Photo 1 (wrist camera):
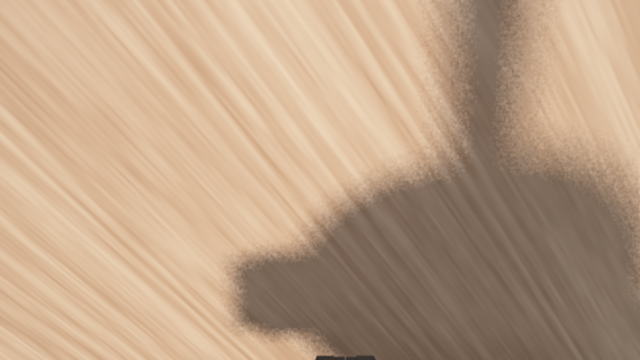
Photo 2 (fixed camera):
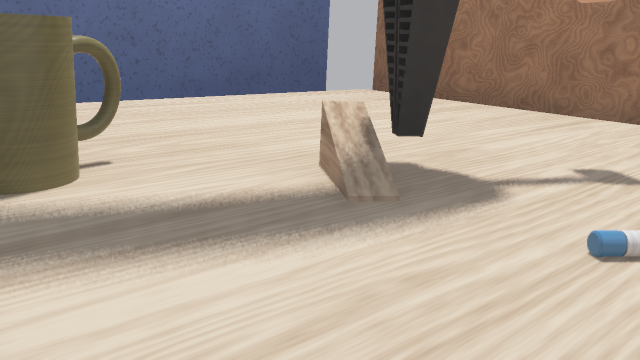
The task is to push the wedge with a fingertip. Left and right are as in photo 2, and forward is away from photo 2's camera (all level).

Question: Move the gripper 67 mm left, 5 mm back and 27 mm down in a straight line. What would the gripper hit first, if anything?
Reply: The wedge
